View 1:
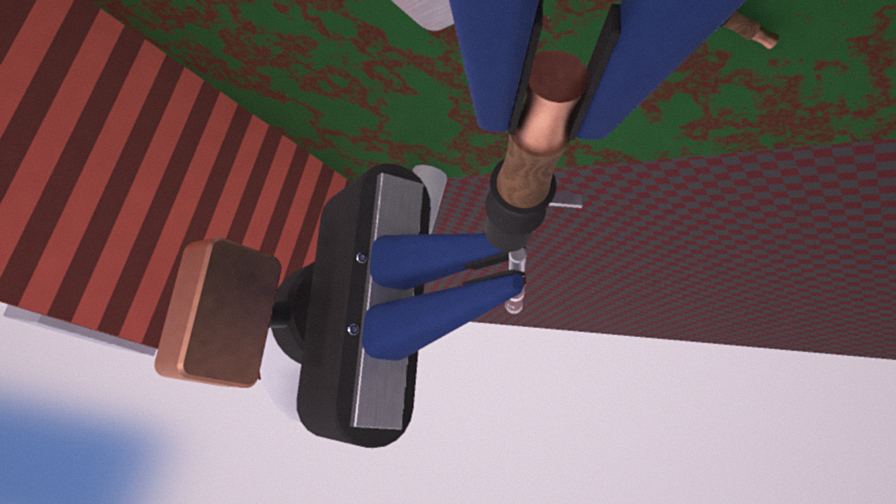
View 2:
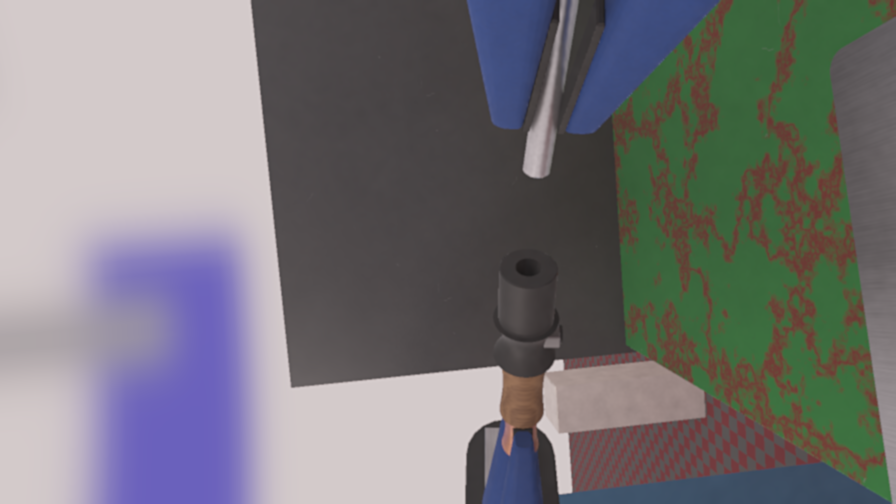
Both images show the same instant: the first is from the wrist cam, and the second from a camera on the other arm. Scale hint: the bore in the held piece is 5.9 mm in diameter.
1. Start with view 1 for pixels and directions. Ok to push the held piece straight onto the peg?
No. Swing the held piece's back end 6.8° to the left and 5.3° toward the bottom of the picture, pivoting on its leading end. Shift the held piece 3.1 mm to the right and 1.3 mm toward the bottom of the picture. Then push it straight on.
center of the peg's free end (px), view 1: (517, 254)
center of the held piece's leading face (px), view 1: (508, 230)
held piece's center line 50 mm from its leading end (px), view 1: (537, 139)
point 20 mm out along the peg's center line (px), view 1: (519, 236)
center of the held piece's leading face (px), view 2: (528, 267)
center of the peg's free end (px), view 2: (536, 172)
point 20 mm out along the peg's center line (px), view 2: (523, 251)
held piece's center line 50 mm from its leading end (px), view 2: (522, 400)
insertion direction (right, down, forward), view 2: [0.06, -0.82, -0.57]
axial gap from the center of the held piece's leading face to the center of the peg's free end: 22.0 mm
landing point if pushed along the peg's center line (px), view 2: (542, 180)
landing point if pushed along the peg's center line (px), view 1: (508, 250)

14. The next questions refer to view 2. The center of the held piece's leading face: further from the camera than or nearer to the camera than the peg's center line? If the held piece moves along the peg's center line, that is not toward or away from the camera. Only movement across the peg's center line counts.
nearer

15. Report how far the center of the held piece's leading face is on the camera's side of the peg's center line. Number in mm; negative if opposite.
+3.0
